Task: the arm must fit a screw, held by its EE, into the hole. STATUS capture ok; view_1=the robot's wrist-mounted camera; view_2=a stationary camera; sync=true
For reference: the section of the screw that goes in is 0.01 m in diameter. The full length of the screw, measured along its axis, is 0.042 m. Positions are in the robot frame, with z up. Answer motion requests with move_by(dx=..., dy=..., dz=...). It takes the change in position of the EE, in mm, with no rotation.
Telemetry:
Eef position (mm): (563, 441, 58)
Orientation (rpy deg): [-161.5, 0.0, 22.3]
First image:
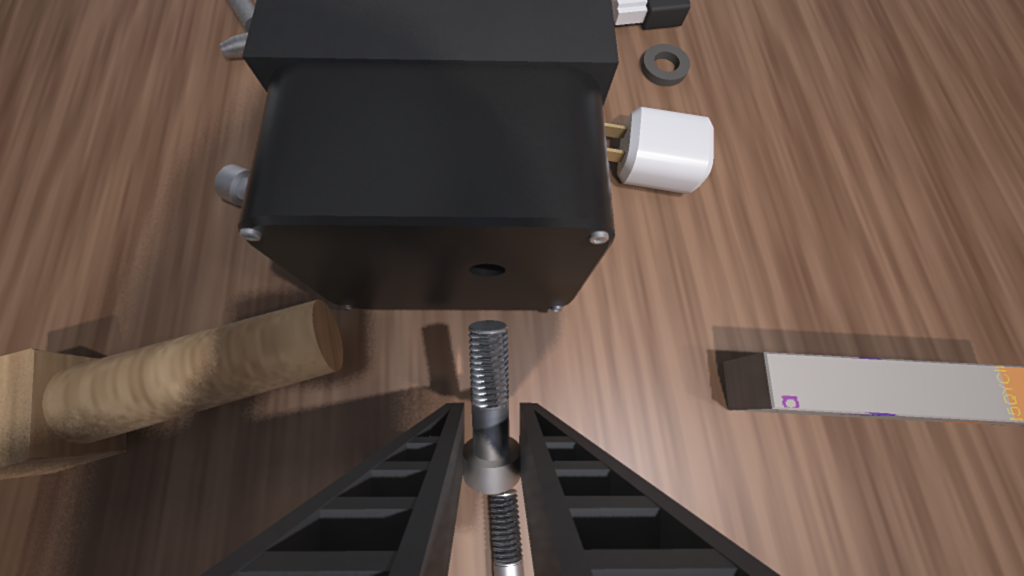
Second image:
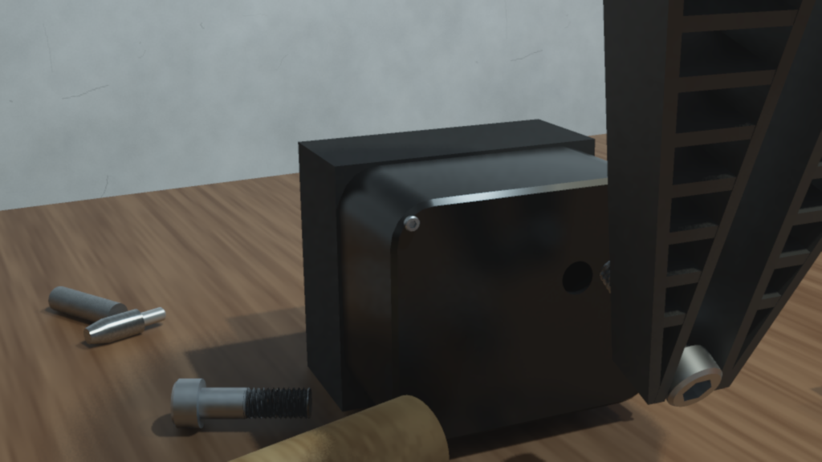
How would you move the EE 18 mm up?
move_by(dx=0, dy=0, dz=18)
